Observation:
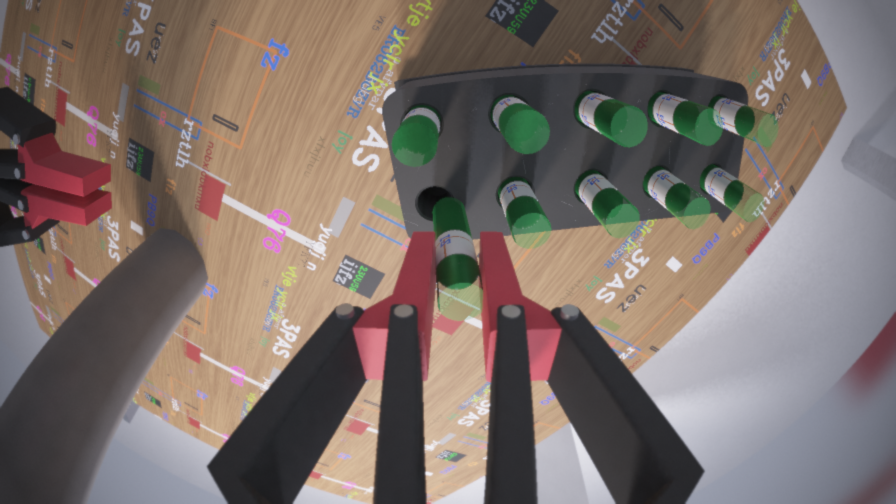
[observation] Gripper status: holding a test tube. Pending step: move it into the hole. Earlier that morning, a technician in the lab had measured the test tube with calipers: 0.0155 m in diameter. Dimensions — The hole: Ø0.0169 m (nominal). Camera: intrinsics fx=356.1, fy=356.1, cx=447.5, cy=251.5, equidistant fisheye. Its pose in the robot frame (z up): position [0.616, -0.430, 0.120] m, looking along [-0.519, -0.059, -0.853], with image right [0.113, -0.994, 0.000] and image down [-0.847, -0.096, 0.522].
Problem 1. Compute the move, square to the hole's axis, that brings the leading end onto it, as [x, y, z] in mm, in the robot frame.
[2.9, 7.0, 0.0]
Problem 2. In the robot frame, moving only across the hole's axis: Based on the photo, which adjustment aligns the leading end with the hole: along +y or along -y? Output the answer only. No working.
+y
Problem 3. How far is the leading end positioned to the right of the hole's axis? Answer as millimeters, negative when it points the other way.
6.7
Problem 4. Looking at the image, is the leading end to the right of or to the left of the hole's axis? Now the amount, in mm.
6.7 mm right
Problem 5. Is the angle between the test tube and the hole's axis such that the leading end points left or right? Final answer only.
left
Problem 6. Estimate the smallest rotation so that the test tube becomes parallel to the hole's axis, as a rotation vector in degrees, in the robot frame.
[-3, 0, 0]
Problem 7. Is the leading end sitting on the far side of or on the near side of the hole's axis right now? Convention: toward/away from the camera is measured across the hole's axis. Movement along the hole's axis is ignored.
far side
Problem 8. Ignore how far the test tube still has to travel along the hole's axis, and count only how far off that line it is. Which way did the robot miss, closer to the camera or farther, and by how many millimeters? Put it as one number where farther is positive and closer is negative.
+3.5 mm
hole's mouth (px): (434, 203)
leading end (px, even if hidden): (448, 211)
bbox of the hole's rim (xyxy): [417, 186, 452, 219]
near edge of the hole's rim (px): (435, 186)
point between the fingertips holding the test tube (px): (457, 255)
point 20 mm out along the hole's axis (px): (433, 222)
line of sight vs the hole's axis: 24 deg
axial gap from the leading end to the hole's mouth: 0.9 mm
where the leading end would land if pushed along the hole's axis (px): (448, 210)
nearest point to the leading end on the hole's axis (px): (434, 204)
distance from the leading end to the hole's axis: 7.6 mm
